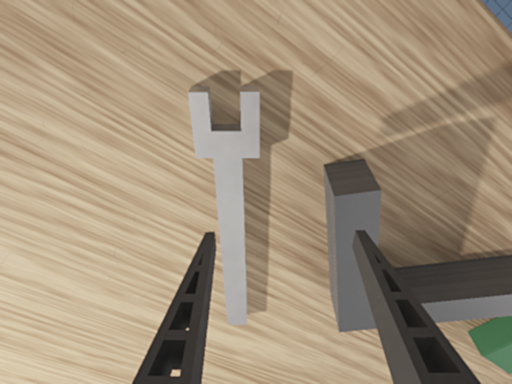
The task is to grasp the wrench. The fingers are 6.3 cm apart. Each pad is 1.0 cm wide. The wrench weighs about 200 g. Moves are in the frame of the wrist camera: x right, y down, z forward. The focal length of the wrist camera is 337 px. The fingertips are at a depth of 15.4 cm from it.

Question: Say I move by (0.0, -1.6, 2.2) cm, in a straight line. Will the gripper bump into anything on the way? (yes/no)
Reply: yes

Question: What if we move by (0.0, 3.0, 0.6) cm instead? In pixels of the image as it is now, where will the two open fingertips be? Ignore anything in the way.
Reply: (217, 301) and (350, 299)

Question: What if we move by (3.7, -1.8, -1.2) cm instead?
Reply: (300, 201) and (449, 200)

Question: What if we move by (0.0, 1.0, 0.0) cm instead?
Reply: (215, 261) and (353, 259)

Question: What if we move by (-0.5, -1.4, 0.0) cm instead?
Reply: (204, 208) and (342, 206)

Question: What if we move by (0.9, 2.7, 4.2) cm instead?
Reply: (239, 275) and (347, 274)

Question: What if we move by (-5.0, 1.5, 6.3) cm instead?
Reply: (149, 249) and (247, 248)

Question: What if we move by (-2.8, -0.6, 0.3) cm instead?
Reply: (156, 225) and (292, 223)
